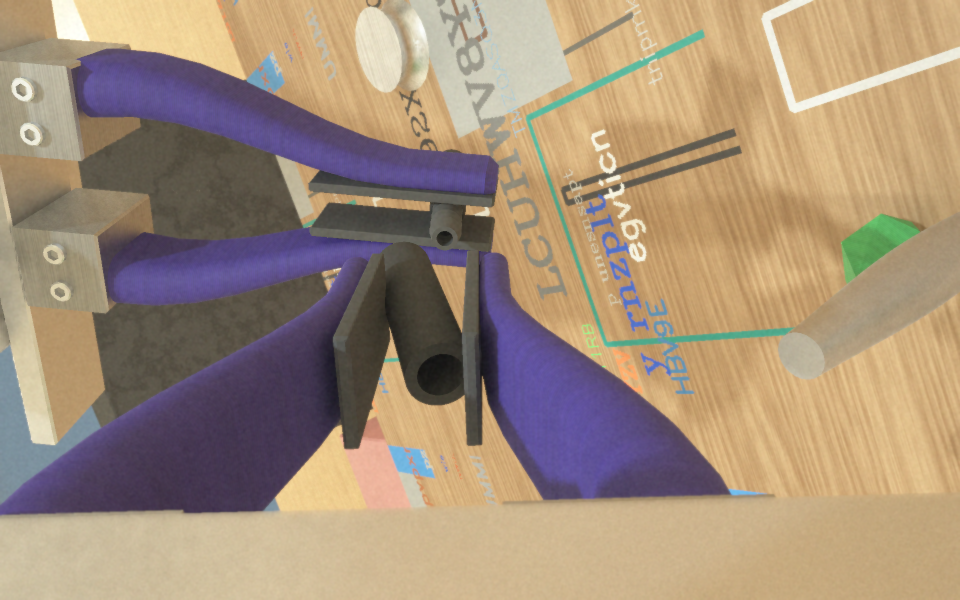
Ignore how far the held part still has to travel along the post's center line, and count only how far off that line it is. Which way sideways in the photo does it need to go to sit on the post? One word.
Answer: right
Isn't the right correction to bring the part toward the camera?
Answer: Yes
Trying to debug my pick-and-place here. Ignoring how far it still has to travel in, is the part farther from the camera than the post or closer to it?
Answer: Farther
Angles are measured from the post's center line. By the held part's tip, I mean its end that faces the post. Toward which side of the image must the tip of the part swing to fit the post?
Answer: Right
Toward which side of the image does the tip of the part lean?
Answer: Left
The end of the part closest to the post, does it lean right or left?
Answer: It leans left.
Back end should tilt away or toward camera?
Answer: away
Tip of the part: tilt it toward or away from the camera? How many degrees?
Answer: Toward, 2°
